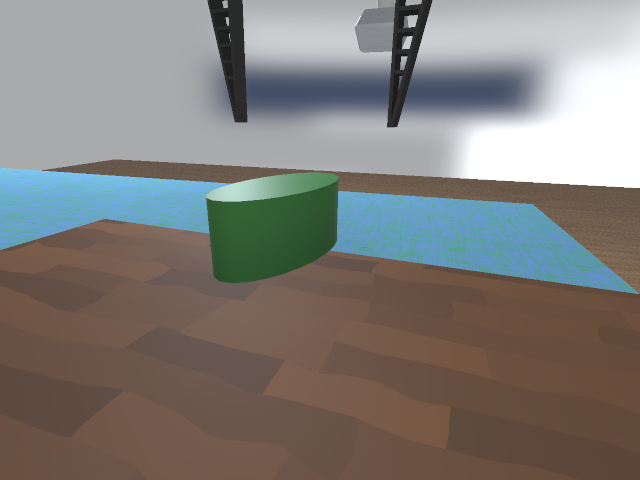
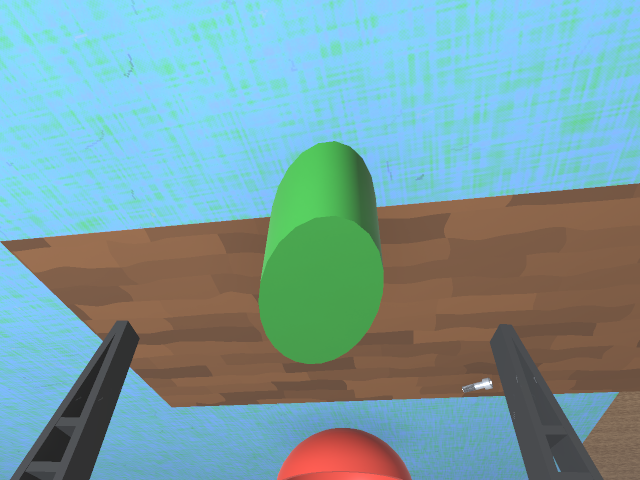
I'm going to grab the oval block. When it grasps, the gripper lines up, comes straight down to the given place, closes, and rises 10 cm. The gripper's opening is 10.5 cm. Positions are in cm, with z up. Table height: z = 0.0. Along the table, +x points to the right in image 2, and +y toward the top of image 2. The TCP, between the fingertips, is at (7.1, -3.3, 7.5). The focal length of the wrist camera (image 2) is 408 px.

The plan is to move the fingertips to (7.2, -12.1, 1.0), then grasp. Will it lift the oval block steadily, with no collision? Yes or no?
No

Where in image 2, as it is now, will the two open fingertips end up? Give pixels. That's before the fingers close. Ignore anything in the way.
(226, 311) and (414, 313)

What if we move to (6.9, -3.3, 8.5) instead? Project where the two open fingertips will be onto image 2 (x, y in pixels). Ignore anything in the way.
(114, 363) and (497, 368)

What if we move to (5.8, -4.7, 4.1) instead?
(142, 269) and (421, 271)
